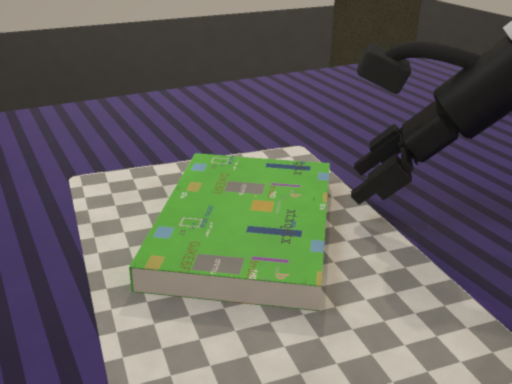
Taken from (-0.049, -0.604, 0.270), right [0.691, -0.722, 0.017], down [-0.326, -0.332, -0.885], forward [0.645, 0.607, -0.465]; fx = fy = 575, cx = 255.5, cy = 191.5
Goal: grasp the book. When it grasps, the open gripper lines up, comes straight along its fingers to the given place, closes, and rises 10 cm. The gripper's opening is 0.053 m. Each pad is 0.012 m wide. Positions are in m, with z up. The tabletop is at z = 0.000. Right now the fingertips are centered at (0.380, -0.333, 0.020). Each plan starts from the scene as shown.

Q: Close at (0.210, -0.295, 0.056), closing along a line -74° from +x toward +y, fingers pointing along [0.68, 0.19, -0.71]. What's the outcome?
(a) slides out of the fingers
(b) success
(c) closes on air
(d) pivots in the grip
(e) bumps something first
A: c

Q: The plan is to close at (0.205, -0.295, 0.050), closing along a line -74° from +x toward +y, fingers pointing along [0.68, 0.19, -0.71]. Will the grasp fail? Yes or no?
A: Yes

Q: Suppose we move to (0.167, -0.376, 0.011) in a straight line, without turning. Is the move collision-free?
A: No.
